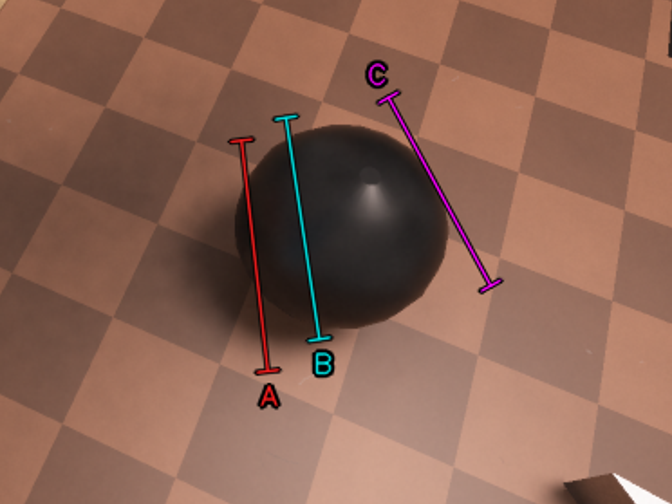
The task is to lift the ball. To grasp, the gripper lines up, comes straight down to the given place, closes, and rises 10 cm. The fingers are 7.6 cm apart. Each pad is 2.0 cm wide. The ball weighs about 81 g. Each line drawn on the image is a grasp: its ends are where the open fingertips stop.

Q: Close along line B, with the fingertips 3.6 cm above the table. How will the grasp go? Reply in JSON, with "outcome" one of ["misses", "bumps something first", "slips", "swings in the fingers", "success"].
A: {"outcome": "success"}
